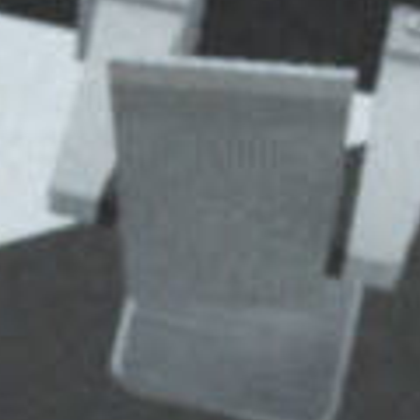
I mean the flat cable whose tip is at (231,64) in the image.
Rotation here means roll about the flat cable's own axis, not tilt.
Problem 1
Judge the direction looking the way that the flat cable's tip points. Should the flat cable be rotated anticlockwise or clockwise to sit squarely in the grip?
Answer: anticlockwise

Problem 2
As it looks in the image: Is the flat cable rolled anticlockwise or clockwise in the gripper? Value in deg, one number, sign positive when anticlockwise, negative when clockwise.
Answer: 8
